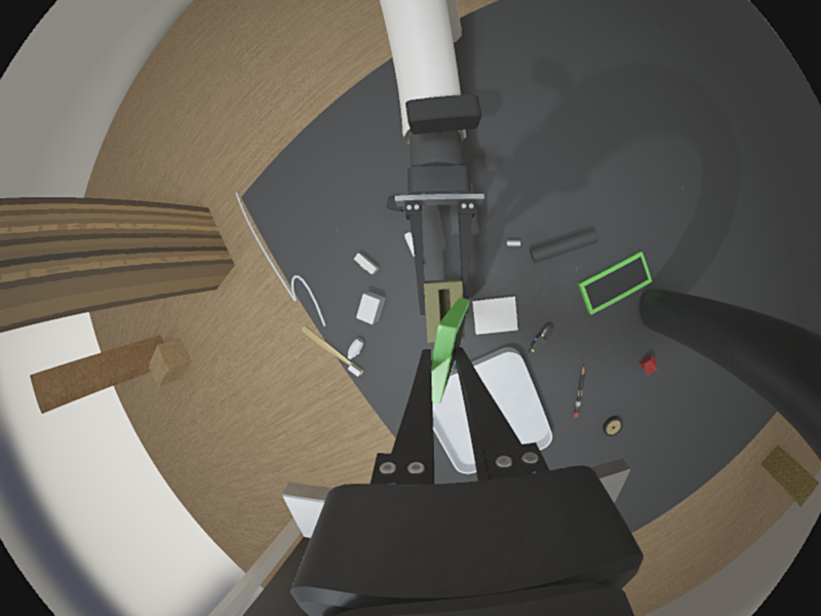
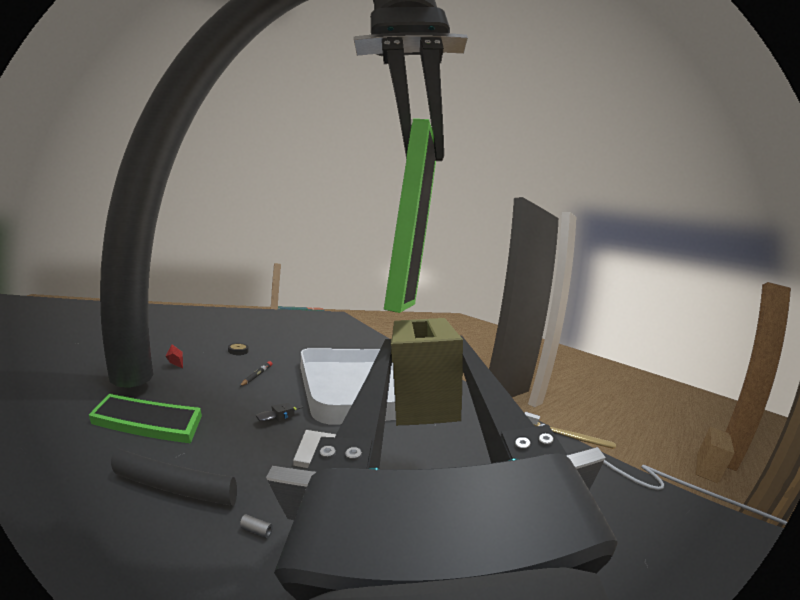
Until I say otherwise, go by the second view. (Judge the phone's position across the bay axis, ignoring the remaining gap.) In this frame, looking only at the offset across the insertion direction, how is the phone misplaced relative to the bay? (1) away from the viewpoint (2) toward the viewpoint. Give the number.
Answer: 1

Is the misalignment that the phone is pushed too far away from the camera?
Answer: Yes

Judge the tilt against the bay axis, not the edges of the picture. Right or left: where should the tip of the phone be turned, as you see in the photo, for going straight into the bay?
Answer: right

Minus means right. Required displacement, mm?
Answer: -13.3 mm
